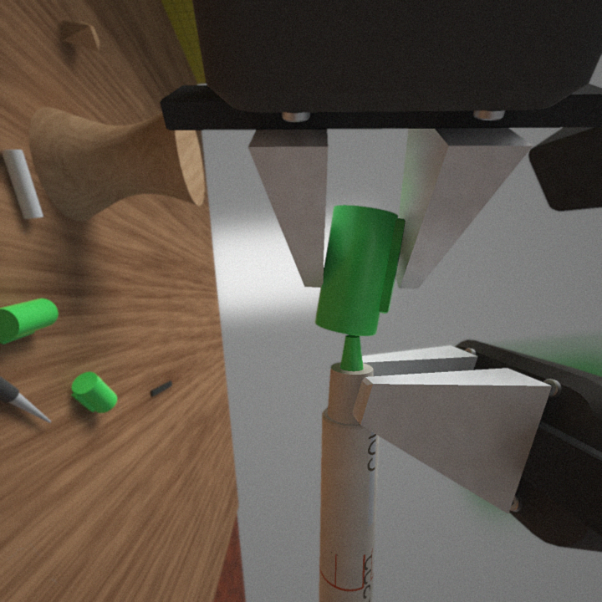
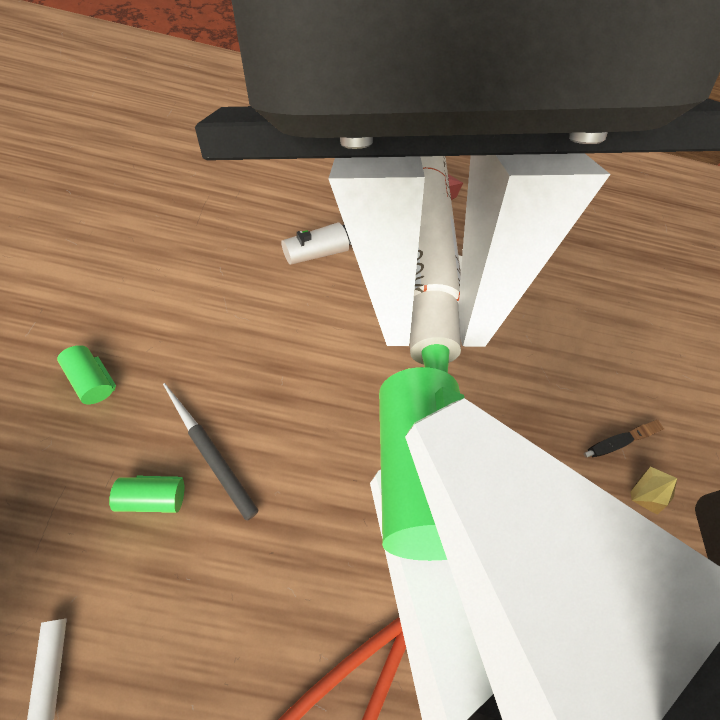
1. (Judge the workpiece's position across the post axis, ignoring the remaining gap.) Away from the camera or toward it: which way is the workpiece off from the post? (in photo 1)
away
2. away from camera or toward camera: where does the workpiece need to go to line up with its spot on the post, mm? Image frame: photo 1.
toward camera, 4 mm
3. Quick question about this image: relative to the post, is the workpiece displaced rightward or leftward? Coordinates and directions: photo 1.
It's displaced leftward.
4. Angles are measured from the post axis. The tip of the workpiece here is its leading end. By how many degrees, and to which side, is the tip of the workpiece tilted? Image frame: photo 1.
8° to the left
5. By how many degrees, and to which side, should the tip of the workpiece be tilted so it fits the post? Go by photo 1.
8° to the right
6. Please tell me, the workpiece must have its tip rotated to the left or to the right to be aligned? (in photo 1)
To the right.
